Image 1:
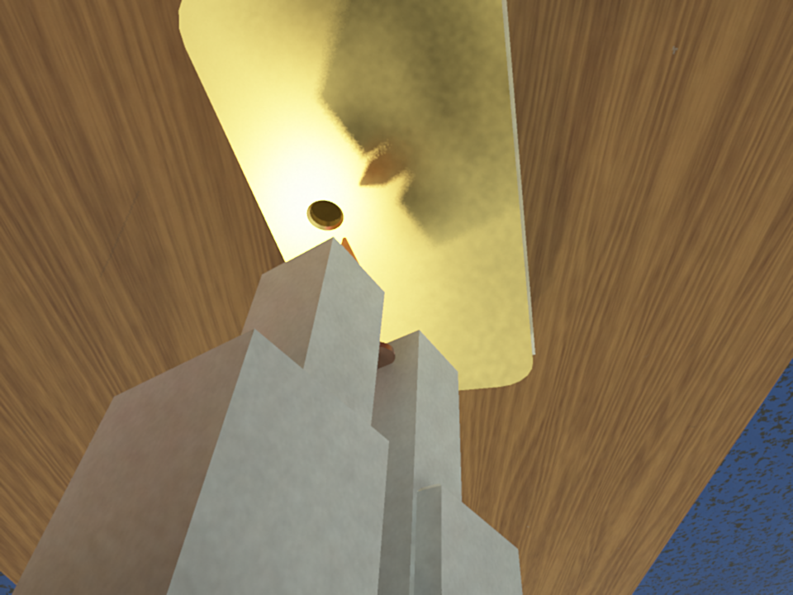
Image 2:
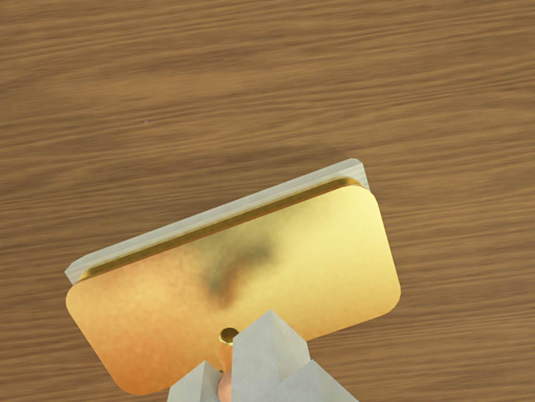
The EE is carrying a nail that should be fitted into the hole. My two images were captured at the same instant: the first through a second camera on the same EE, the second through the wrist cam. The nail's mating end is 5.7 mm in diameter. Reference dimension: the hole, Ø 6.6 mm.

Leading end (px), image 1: x=344, y=238
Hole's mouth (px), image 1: x=325, y=215
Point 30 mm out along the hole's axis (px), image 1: x=298, y=319
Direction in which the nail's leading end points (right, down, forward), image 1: [-0.14, -0.86, 0.49]
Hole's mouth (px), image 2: x=229, y=336
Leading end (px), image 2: x=221, y=343
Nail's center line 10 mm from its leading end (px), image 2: x=228, y=357
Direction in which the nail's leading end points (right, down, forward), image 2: [-0.31, -0.09, 0.95]
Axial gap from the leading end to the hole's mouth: 9.2 mm
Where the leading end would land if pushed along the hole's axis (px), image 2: x=223, y=325
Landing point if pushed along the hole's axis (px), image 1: x=350, y=210
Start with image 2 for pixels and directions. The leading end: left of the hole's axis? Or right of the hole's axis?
Left
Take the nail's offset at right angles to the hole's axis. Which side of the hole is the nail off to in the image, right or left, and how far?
Left, 2.5 mm
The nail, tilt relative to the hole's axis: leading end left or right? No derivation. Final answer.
Left
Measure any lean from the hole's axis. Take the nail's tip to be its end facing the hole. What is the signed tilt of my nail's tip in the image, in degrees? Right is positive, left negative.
-14°
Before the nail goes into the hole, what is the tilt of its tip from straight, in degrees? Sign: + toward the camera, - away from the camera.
-15°
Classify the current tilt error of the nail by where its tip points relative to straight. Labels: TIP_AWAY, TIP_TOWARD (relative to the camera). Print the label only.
TIP_AWAY
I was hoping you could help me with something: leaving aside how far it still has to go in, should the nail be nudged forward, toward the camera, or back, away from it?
back
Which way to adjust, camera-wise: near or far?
Far.
